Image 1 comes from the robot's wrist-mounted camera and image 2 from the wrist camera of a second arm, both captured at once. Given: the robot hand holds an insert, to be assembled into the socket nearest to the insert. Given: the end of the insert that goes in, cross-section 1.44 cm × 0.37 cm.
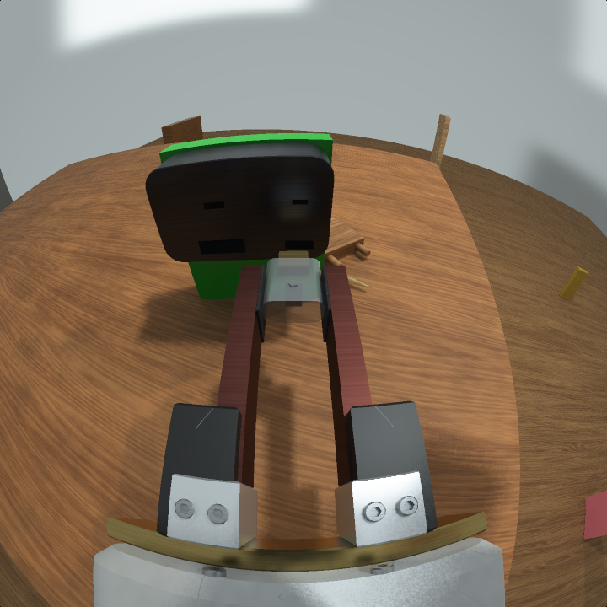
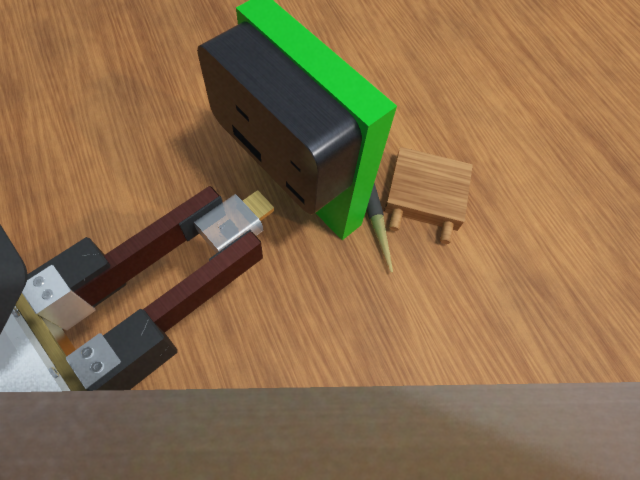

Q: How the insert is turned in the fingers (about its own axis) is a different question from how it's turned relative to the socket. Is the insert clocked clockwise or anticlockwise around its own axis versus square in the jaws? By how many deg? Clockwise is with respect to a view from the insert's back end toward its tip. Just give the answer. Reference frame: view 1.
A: 0°
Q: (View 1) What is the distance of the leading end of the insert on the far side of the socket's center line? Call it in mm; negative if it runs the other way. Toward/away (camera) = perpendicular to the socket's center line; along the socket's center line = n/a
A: -7.1
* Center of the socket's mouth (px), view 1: (299, 244)
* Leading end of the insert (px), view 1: (293, 253)
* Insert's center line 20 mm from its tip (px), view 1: (293, 280)
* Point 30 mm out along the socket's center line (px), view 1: (300, 279)
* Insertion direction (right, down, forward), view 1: [-0.03, -0.73, 0.68]
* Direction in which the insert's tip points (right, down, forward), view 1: [-0.03, -0.73, 0.68]
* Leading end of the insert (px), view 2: (266, 200)
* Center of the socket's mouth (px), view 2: (295, 192)
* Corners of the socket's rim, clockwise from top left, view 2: (286, 181), (304, 199), (304, 204), (286, 186)
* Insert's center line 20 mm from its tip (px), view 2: (237, 221)
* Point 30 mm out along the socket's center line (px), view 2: (253, 222)
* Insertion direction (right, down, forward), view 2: [0.75, -0.58, 0.32]
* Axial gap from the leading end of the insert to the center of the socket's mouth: 18.2 mm
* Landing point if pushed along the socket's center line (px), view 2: (291, 182)
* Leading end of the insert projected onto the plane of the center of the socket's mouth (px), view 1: (293, 234)
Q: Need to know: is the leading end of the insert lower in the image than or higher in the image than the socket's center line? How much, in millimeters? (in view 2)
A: 6.1 mm higher
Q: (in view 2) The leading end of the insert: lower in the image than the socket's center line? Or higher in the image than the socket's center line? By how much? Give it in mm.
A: 6.1 mm higher
